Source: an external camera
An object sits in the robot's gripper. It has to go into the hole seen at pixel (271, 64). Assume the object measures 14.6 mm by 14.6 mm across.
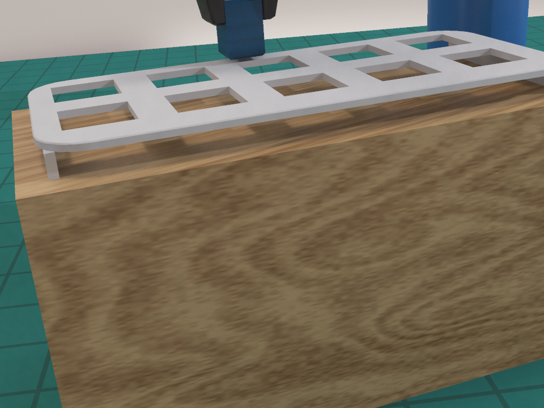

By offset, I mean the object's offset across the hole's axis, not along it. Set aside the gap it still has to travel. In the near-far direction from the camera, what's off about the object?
It's too far from the camera.
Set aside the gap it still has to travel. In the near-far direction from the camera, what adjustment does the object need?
Move it nearer the camera.
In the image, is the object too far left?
Yes
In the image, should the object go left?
No
